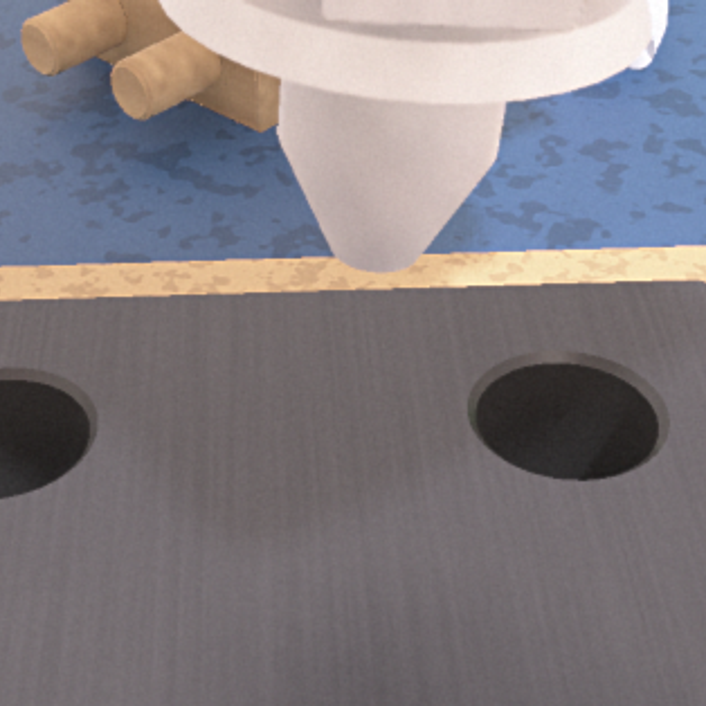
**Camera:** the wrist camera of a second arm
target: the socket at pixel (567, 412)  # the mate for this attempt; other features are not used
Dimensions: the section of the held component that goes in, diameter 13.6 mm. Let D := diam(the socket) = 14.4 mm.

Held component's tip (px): [375, 249]
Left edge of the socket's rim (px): [476, 404]
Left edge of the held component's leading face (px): [331, 243]
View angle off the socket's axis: 51 degrees
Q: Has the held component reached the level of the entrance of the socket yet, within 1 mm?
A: No
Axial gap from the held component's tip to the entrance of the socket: 20.0 mm
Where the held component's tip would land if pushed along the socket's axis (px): [368, 474]
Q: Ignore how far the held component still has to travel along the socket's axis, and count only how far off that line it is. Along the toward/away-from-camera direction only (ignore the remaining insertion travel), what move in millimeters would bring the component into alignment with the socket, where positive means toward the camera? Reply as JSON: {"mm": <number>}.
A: {"mm": -9.3}
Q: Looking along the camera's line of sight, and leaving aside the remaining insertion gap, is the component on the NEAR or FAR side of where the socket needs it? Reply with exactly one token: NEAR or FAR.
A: NEAR
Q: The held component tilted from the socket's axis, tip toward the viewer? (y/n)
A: Yes
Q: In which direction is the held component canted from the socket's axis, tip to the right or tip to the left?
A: Left
